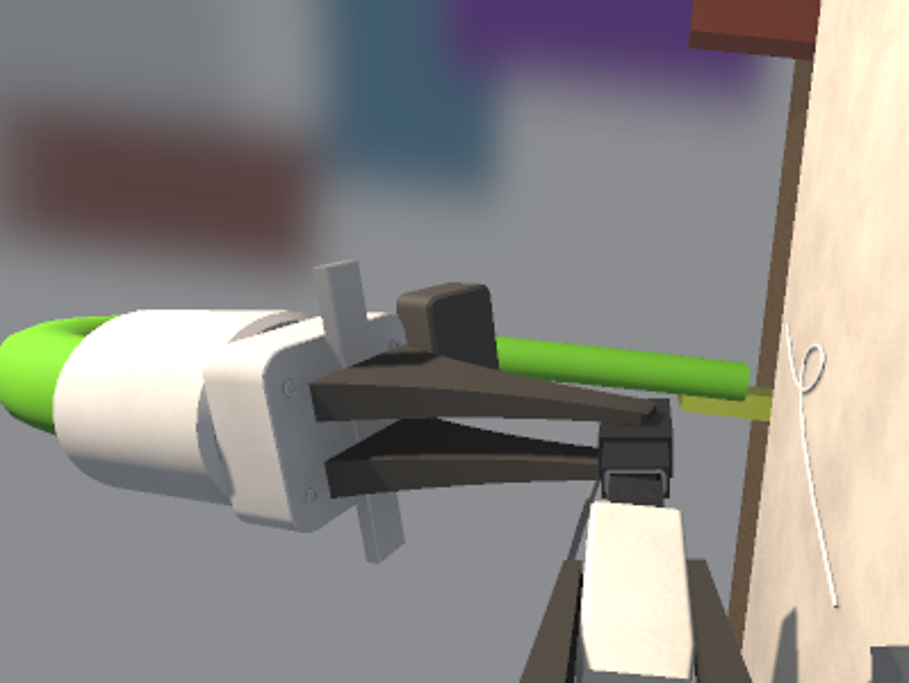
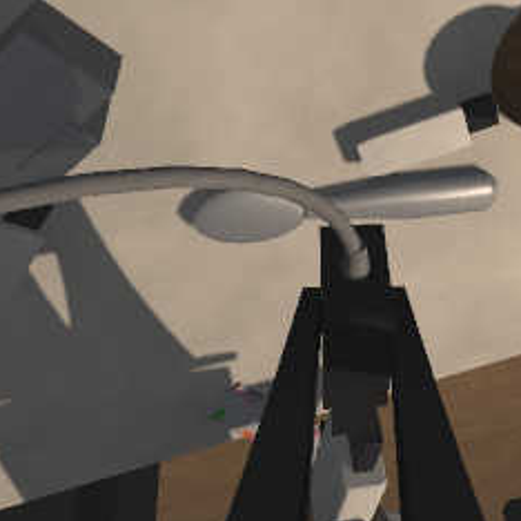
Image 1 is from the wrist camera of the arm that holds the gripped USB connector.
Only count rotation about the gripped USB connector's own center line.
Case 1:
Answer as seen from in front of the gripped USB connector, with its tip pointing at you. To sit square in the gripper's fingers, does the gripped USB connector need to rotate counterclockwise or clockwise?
clockwise

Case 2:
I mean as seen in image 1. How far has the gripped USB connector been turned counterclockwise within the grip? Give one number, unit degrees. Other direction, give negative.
-7

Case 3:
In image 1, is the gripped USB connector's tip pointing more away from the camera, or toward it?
away
